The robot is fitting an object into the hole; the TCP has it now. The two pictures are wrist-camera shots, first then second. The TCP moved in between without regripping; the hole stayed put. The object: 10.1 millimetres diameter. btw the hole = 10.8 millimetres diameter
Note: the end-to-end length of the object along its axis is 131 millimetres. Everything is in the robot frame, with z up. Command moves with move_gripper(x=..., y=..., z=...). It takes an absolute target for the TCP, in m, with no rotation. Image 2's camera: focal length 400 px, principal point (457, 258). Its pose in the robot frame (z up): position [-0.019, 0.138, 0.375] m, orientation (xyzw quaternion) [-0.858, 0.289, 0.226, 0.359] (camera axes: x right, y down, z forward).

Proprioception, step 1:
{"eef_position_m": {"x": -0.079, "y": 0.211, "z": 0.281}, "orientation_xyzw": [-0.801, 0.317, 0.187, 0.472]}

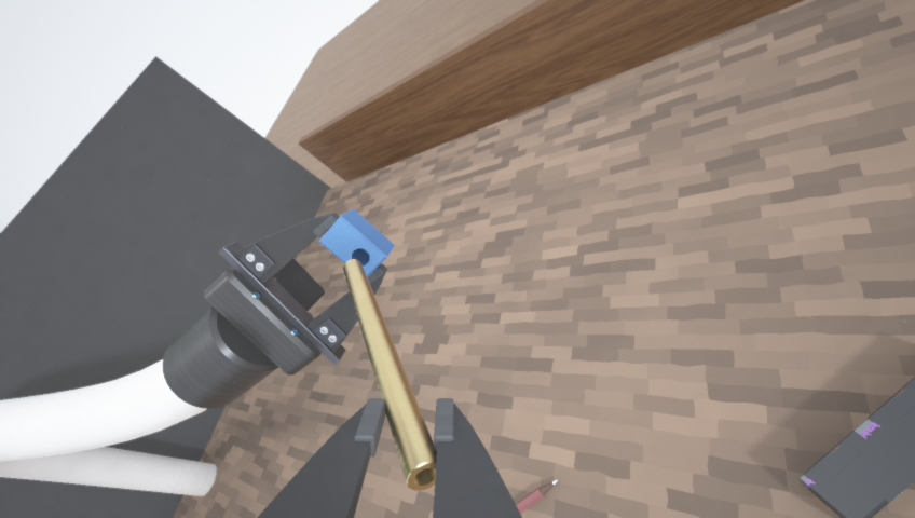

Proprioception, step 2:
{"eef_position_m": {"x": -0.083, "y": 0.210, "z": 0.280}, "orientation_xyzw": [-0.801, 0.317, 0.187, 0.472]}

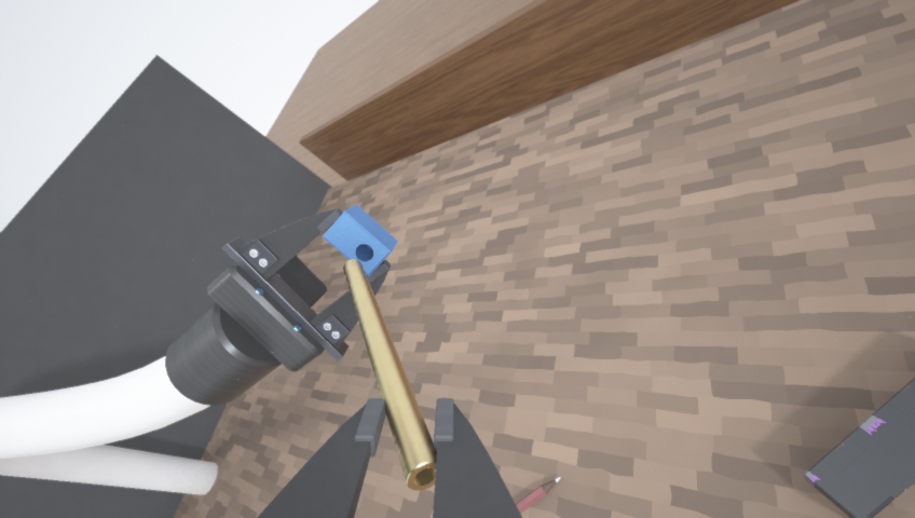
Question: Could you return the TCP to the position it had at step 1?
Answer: move_gripper(x=-0.079, y=0.211, z=0.281)
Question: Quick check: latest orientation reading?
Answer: [-0.801, 0.317, 0.187, 0.472]
